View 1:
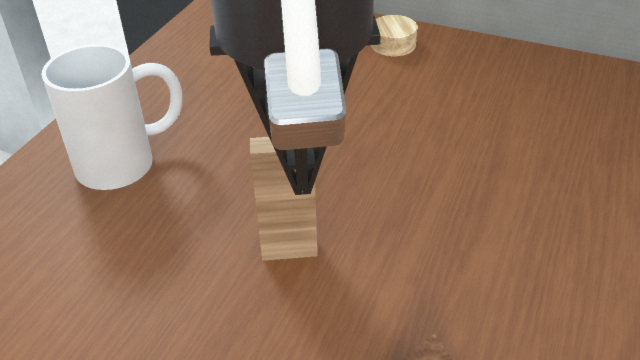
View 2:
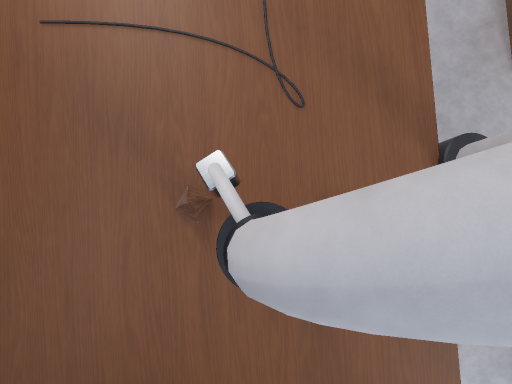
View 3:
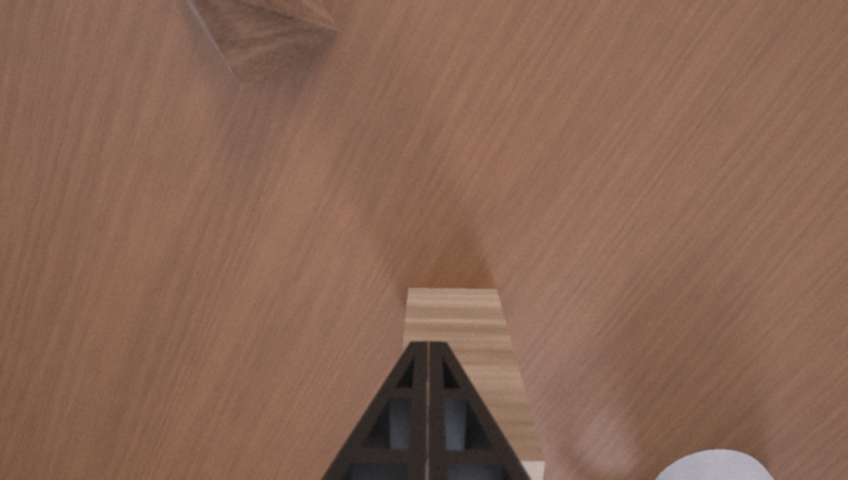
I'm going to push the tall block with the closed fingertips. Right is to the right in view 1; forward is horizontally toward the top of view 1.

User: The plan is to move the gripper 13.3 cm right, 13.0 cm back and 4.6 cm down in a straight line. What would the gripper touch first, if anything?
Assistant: Nothing
